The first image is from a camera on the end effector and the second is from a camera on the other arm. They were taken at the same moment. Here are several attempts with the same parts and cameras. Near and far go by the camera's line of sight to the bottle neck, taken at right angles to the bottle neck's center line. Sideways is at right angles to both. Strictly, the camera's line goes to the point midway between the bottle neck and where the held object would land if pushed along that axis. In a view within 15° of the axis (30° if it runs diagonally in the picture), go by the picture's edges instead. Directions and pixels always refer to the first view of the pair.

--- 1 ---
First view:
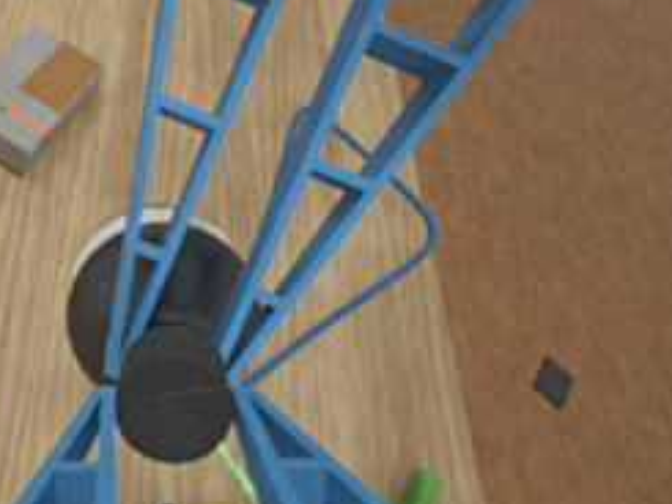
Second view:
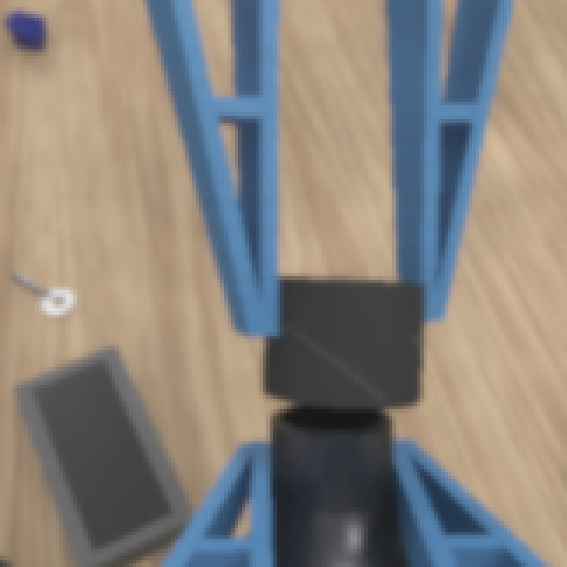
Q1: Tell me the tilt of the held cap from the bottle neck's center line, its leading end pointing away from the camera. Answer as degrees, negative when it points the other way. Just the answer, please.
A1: -1

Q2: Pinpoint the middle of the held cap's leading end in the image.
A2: (173, 373)

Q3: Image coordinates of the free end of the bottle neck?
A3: (174, 375)

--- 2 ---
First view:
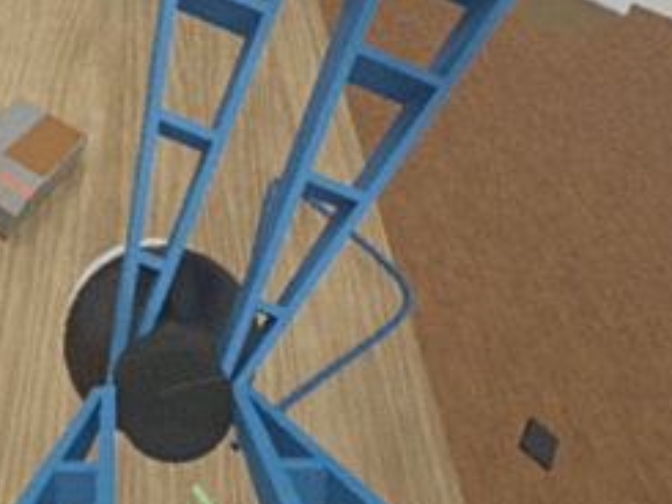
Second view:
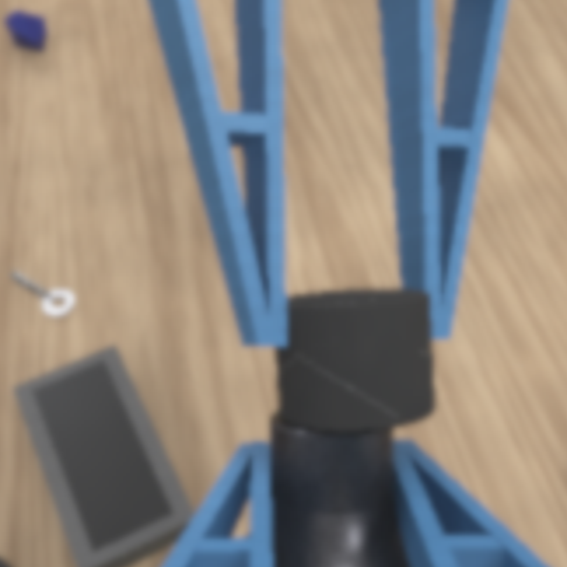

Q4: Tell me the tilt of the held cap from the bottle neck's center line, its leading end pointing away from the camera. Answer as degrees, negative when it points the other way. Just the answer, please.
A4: -2

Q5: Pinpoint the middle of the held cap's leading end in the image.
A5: (163, 380)

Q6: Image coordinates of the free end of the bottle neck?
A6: (180, 383)

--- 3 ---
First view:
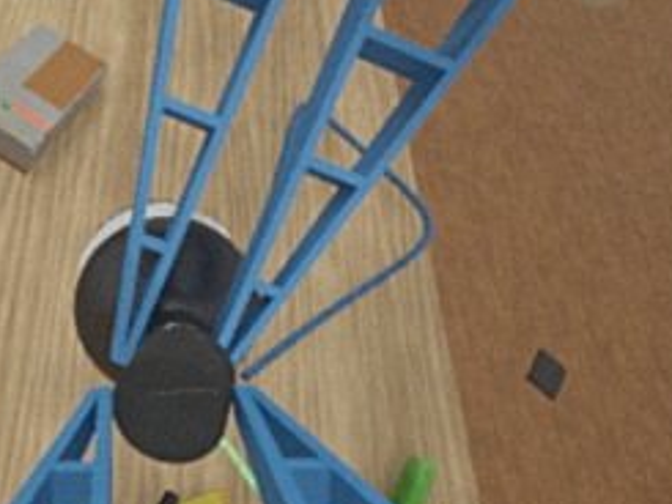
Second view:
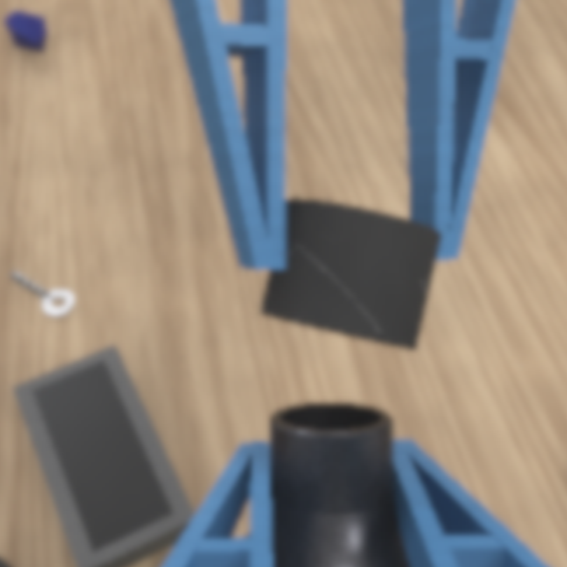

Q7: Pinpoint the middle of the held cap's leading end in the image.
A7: (182, 375)

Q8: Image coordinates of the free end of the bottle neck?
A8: (177, 360)
